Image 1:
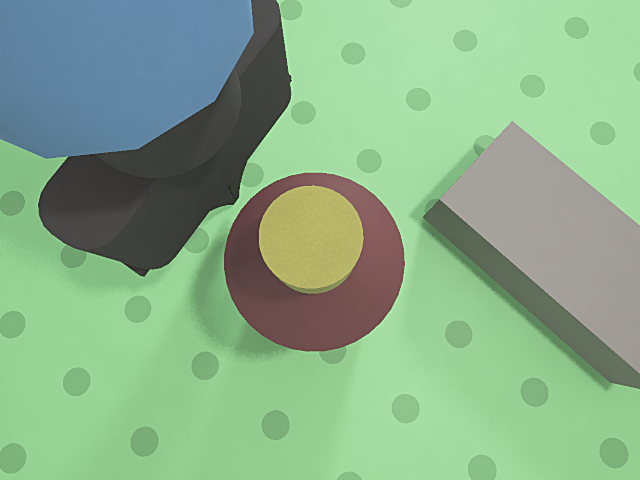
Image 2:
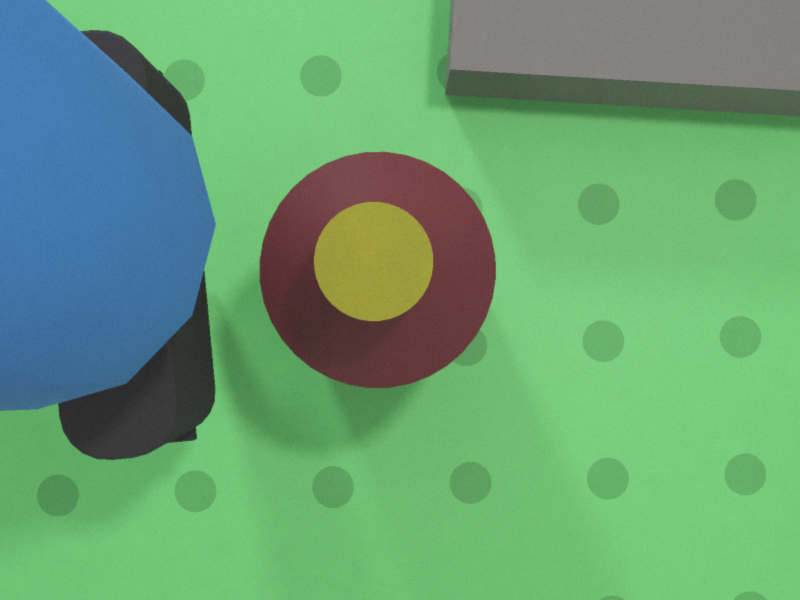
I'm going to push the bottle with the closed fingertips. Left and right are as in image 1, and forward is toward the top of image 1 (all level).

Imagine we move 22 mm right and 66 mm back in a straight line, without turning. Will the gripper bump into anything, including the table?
Yes
